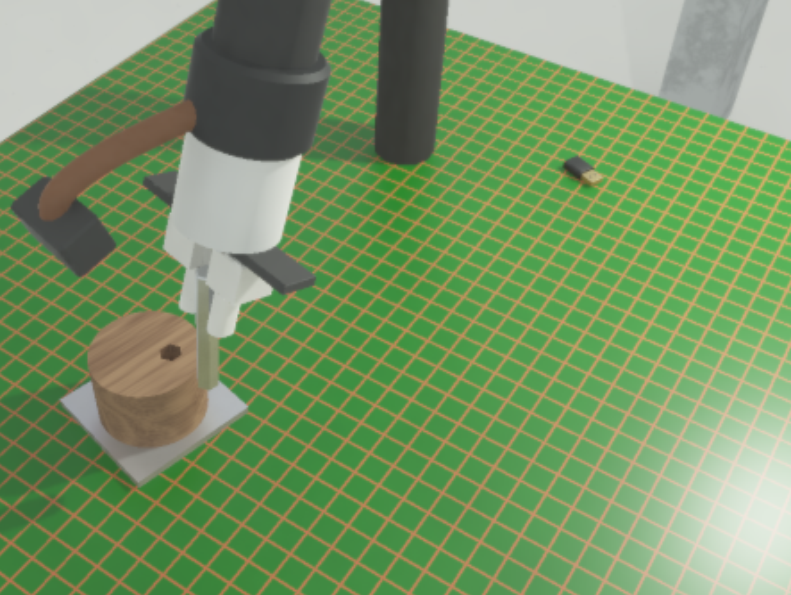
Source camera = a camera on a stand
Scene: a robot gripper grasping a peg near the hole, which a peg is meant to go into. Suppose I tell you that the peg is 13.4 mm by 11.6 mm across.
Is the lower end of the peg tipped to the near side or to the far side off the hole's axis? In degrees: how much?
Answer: Near side, 2°
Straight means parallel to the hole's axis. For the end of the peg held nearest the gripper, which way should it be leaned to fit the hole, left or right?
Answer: left
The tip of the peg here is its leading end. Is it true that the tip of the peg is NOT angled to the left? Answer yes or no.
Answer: no
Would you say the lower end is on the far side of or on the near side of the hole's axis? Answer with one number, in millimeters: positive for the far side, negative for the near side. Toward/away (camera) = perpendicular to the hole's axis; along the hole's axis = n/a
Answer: -36
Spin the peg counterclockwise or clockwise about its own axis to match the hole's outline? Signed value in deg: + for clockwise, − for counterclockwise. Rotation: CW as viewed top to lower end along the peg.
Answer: 0
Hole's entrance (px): x=170, y=352
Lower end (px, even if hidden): x=207, y=383
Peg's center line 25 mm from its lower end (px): x=207, y=351
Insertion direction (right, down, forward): [0.01, 0.73, 0.68]
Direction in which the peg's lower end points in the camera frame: [-0.05, 0.76, 0.65]
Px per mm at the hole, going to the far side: 1.2
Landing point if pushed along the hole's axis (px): x=209, y=394
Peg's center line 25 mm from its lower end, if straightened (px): x=204, y=353
